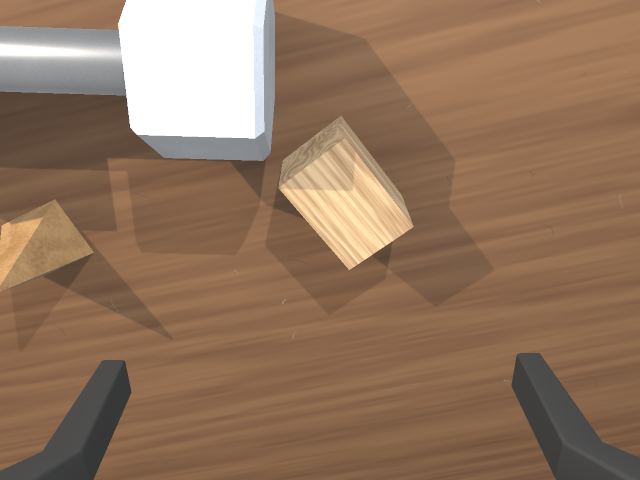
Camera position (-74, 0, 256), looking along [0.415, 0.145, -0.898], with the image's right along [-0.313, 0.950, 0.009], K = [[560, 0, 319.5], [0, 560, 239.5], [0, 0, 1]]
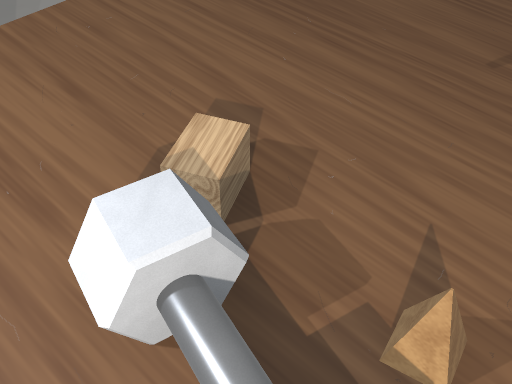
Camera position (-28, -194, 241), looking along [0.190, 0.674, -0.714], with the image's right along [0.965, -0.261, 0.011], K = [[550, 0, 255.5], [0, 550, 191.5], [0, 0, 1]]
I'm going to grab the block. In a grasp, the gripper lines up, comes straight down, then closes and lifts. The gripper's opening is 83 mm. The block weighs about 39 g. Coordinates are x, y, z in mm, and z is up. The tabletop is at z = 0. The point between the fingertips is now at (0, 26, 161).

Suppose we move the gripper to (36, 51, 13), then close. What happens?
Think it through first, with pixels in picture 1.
Open fingertips: (258, 244) and (429, 241)
Their height above the table: 13 mm
Way in: clear.
The fingers overlap it by 24 mm from their tips.
They meet a corner or a slope.
That's too steep for friction to hold.
Answer: It slips out as the fingers close.

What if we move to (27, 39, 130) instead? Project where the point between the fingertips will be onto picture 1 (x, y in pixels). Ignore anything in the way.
(332, 386)

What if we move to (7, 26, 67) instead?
(313, 221)

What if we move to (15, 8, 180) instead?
(206, 472)

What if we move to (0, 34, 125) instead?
(349, 296)

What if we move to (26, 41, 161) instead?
(348, 470)

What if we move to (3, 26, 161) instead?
(319, 382)
